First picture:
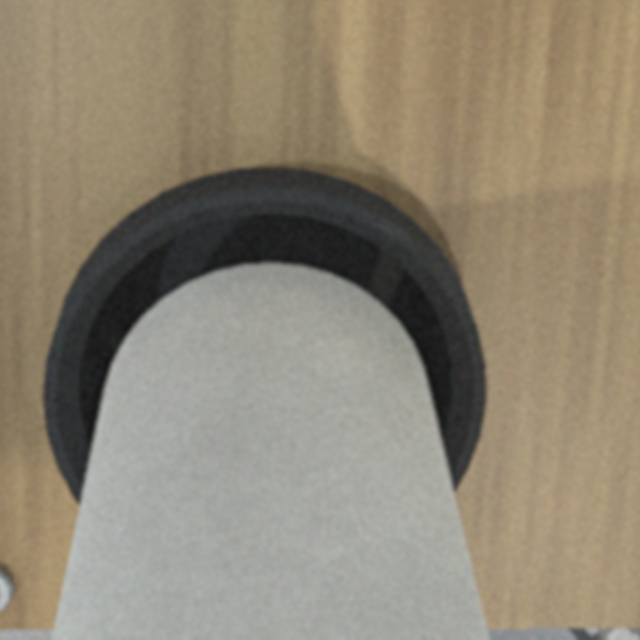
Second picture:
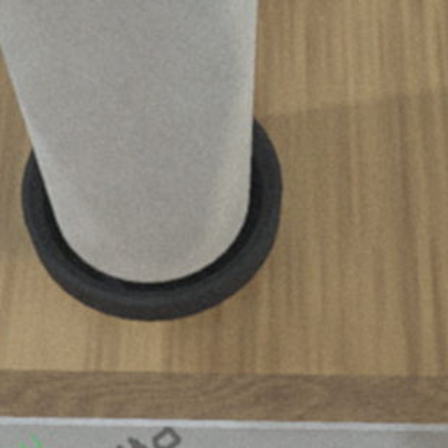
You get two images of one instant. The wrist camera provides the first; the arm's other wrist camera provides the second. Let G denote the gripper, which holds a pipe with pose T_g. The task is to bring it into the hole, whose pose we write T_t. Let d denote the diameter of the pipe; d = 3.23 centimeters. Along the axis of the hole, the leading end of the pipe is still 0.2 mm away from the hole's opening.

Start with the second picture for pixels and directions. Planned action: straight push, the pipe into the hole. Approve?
Yes. It's lined up and straight, so slide it straight in.
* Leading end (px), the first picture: (267, 416)
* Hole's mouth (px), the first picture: (267, 399)
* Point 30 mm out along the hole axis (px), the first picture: (269, 572)
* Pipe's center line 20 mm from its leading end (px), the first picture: (269, 525)
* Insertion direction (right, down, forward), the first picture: [-0.08, -0.26, 0.96]
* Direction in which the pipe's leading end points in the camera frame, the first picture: [-0.09, -0.26, 0.96]
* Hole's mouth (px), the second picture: (151, 185)
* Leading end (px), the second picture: (151, 193)
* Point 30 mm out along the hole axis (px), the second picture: (135, 73)
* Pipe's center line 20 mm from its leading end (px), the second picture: (142, 124)
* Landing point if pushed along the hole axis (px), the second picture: (151, 194)
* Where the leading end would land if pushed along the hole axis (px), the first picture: (267, 415)
